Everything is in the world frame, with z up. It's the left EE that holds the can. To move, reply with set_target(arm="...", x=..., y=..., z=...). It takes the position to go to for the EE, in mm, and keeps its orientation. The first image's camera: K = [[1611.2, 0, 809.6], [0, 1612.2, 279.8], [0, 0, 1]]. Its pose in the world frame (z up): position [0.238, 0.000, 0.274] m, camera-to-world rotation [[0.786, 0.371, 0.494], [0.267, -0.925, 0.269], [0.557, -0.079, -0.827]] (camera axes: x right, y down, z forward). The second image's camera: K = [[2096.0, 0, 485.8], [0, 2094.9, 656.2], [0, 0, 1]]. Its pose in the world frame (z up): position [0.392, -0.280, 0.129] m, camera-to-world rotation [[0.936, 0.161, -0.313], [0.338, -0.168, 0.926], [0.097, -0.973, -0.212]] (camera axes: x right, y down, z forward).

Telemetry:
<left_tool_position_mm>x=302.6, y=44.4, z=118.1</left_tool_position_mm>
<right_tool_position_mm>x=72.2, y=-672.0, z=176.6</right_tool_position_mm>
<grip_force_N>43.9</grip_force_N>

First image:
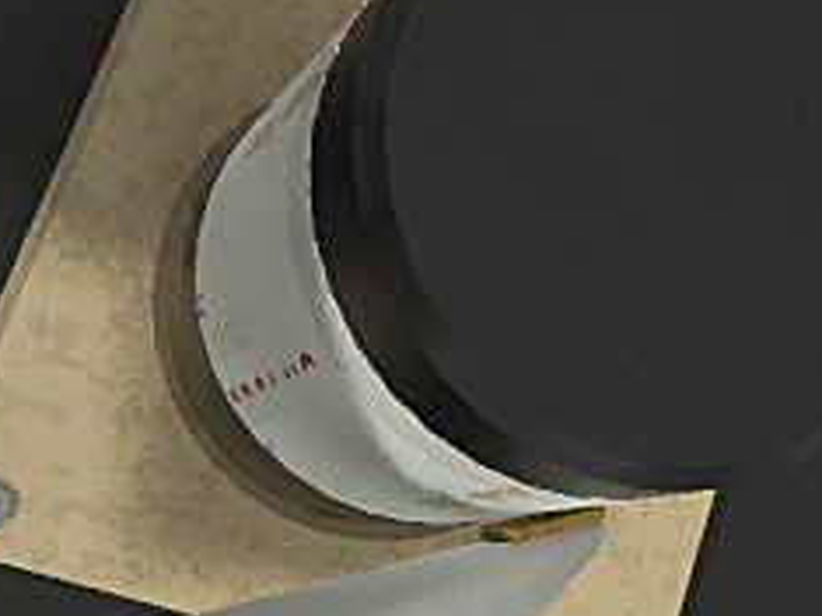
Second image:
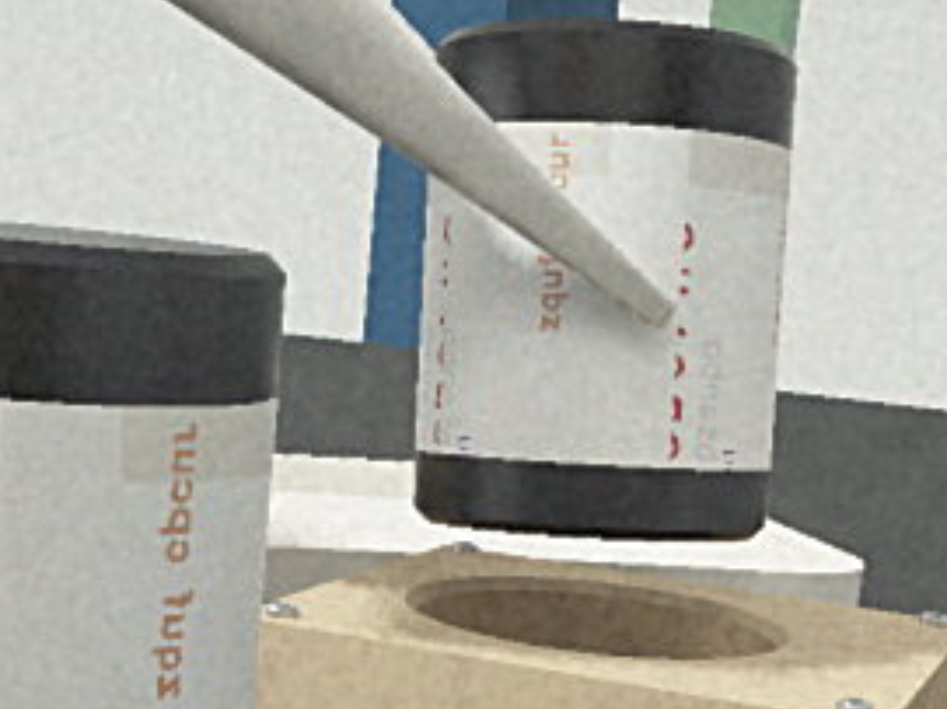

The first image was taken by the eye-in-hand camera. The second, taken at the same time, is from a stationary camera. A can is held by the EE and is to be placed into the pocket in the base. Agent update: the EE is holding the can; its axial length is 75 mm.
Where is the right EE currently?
x=72.2, y=-672.0, z=176.6
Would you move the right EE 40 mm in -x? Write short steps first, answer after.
Now at x=72.2, y=-672.0, z=176.6
Move by x=-40.0, y=0.0, z=0.0
x: 72.2 - 40.0 = 32.2
y: -672.0 + 0.0 = -672.0
z: 176.6 + 0.0 = 176.6
Answer: set_target(arm="right", x=32.2, y=-672.0, z=176.6)
